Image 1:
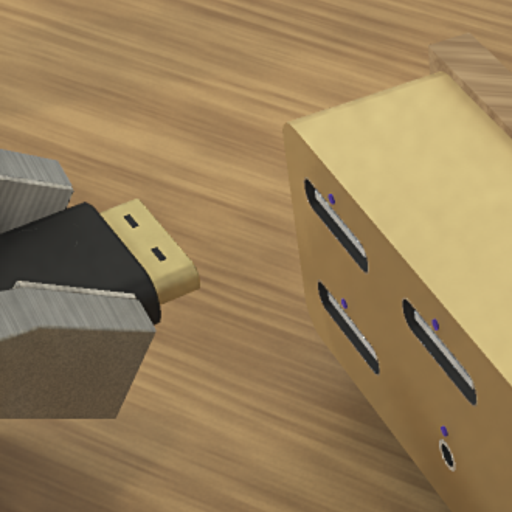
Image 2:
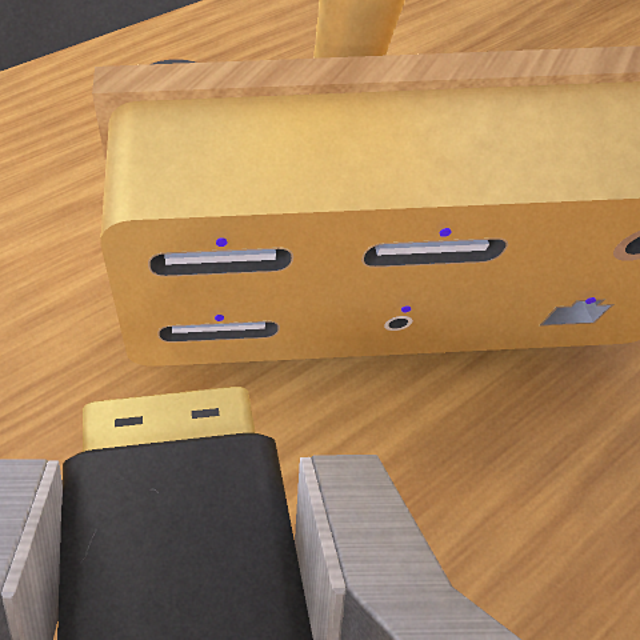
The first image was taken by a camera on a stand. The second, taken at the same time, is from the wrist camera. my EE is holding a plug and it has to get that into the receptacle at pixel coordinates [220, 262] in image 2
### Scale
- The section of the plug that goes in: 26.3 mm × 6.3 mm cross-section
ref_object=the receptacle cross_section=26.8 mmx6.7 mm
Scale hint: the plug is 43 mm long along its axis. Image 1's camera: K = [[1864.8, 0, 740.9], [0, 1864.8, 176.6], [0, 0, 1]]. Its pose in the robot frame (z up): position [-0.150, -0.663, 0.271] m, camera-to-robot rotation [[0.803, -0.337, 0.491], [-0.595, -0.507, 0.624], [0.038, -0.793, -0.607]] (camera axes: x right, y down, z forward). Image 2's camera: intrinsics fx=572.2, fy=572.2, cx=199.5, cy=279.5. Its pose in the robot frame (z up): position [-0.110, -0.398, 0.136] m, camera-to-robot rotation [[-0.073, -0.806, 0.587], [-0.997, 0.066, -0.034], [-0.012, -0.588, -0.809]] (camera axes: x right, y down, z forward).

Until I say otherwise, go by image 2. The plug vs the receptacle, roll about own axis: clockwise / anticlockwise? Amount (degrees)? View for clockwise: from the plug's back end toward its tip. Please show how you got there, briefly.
Across its tip, its midline runs from (83, 410) to (248, 392)
Matched to the receptacle, that would run from (83, 410) to (248, 392)
So it's rolled about 0°
Answer: 0°

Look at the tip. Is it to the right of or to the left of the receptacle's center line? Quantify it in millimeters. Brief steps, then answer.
Tip at (166, 401), receptacle at (220, 262)
Gap along the axis ≈ 28.0 mm
Pushed straight in, it lands at (164, 262)
Its miss has a component of 56.2 px to the left
Scale that way ≈ 5.29 px/mm
Offset = 56.2 / 5.29 = 10.6 mm
Answer: left, 10.6 mm

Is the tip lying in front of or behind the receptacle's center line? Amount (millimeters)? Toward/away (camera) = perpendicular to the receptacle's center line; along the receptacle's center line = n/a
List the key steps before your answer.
Image 2: tip at (166, 401), receptacle at (220, 262)
Image 1: tip at (168, 242), receptacle at (335, 224)
Let g be the gap along the axis, d the offset away from image 2's camera, and s the offset to the right in image 2
s ≈ -10.6 mm
In image 2 it looks 21.3 mm out along the axis: 0.79 g + 0.61 d + 0.04 s = 21.3
In image 1 it looks -7.4 mm across the axis (down is positive): 0.77 d + 0.64 s = -7.4
Solving: g = 28.1 mm, d = -0.8 mm
Answer: in front, 0.8 mm

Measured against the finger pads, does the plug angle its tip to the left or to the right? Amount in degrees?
left, 6°

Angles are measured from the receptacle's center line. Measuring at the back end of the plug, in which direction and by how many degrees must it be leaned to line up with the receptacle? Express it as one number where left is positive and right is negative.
+4°

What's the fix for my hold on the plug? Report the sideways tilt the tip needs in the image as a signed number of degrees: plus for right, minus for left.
4°
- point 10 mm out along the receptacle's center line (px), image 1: (285, 243)
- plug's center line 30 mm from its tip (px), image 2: (183, 617)
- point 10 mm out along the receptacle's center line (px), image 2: (224, 306)
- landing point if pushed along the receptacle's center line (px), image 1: (311, 192)

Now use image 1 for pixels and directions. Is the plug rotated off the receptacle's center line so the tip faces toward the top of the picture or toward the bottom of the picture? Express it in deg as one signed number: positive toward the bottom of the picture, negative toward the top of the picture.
-2

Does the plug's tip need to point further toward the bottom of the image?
Yes

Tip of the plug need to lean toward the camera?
Yes

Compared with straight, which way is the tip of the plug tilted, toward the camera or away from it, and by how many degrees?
Away from the camera, 3°
